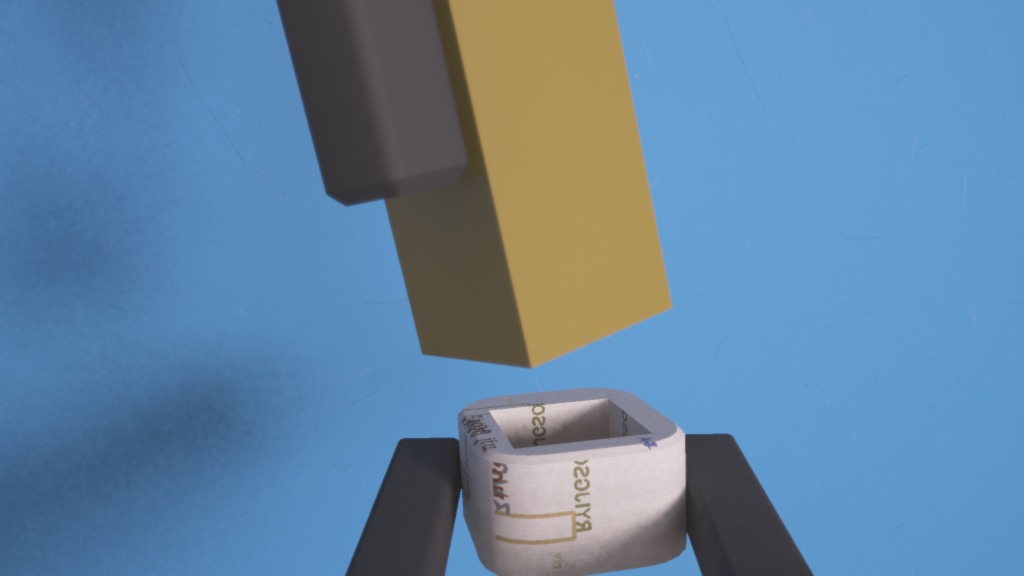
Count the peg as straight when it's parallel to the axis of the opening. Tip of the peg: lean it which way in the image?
Left
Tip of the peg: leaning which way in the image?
Right
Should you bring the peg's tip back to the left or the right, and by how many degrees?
The left, 10°
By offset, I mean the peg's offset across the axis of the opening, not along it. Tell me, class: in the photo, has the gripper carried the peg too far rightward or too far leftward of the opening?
It has carried it too far leftward.
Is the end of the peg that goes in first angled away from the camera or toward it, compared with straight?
away
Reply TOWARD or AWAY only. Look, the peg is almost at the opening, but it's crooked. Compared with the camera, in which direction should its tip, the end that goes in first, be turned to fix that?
TOWARD
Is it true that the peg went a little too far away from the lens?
No
